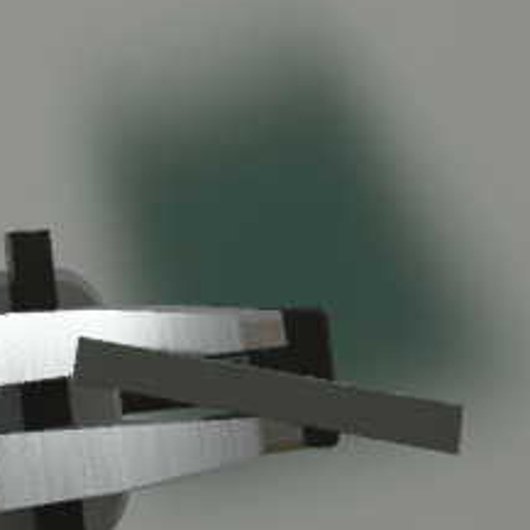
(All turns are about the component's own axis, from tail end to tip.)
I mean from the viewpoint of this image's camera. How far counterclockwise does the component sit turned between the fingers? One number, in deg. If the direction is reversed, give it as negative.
-16
